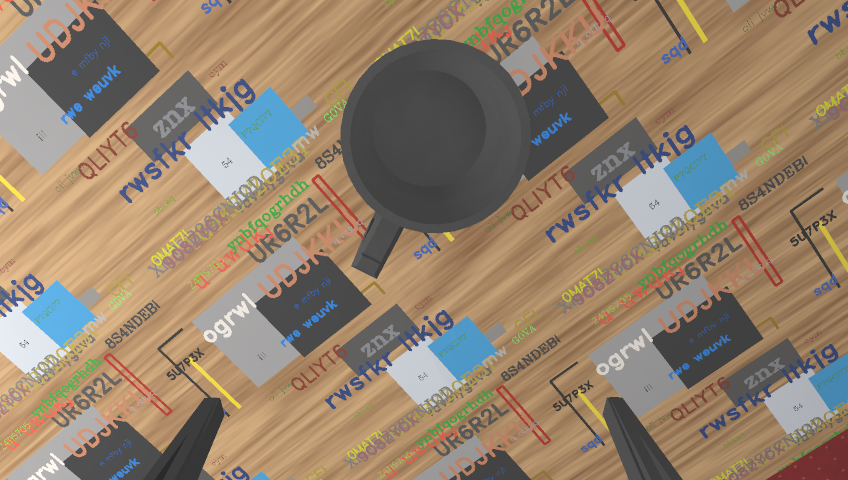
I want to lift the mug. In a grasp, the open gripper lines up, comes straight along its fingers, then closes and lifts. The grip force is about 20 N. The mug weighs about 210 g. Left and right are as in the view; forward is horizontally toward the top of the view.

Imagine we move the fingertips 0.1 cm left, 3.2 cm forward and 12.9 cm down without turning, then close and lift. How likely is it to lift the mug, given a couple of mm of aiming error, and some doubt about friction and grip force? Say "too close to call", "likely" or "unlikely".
likely

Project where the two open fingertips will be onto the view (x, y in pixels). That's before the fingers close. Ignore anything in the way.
(313, 195) and (513, 196)

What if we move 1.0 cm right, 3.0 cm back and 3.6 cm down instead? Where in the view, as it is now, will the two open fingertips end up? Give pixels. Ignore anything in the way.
(300, 425) and (587, 424)

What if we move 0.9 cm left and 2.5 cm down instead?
(222, 359) and (544, 359)

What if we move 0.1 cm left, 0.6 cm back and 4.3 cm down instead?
(269, 349) and (556, 349)
